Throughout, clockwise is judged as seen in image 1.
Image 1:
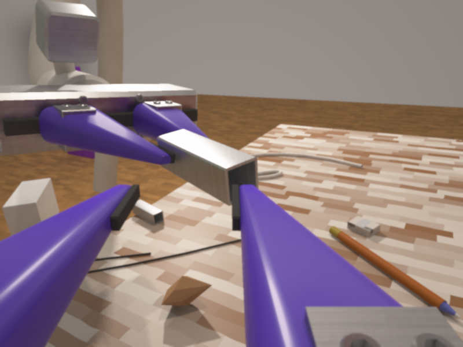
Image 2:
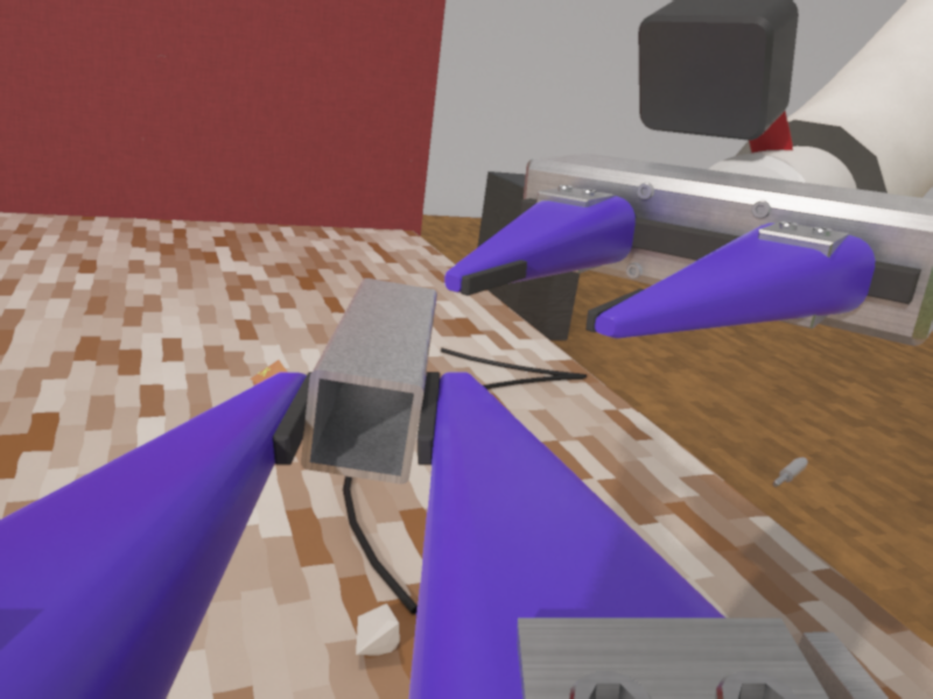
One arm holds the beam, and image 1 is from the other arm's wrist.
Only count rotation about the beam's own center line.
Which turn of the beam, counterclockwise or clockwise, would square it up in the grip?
clockwise
